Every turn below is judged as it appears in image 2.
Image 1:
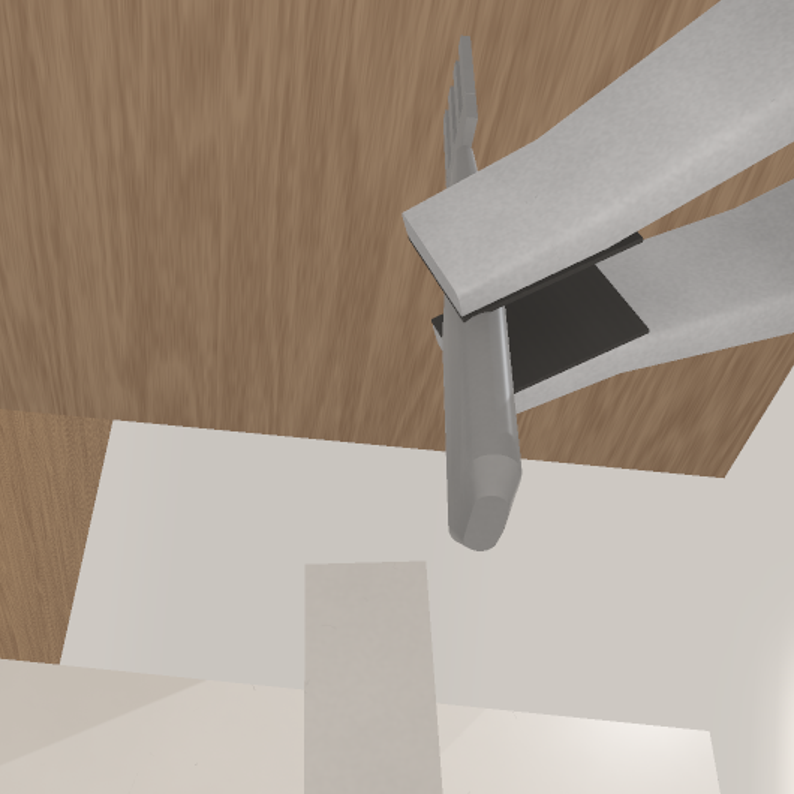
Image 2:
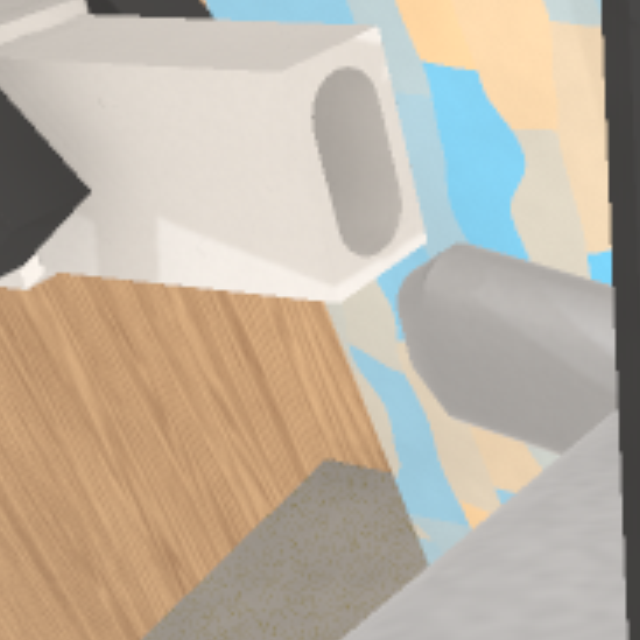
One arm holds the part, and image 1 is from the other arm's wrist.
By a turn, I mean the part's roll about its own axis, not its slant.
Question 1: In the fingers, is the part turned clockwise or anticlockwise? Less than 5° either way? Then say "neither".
Anticlockwise

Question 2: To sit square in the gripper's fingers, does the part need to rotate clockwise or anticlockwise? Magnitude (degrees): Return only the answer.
Clockwise, 22°
